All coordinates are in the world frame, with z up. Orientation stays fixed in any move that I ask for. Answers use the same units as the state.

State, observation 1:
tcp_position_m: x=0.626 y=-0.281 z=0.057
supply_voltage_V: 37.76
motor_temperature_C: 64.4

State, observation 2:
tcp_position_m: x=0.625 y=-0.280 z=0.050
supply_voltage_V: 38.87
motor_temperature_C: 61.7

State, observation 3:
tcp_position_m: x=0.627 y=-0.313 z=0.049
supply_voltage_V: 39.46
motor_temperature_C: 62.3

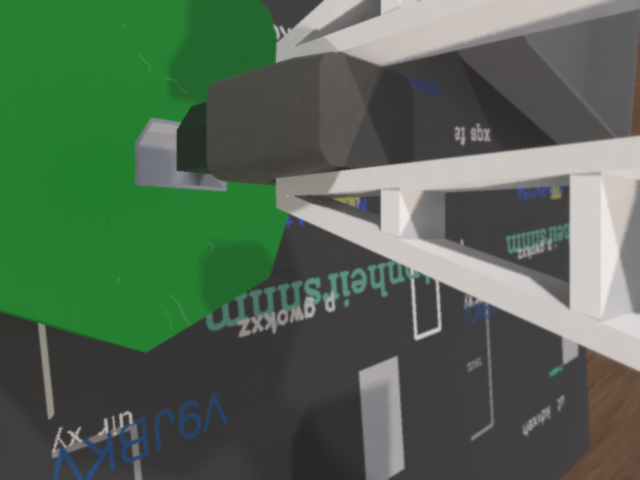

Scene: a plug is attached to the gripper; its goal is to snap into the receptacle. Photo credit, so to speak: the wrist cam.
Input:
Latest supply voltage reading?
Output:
39.46 V
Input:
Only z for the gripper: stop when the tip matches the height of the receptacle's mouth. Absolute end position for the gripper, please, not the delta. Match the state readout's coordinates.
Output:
x=0.627 y=-0.313 z=0.031
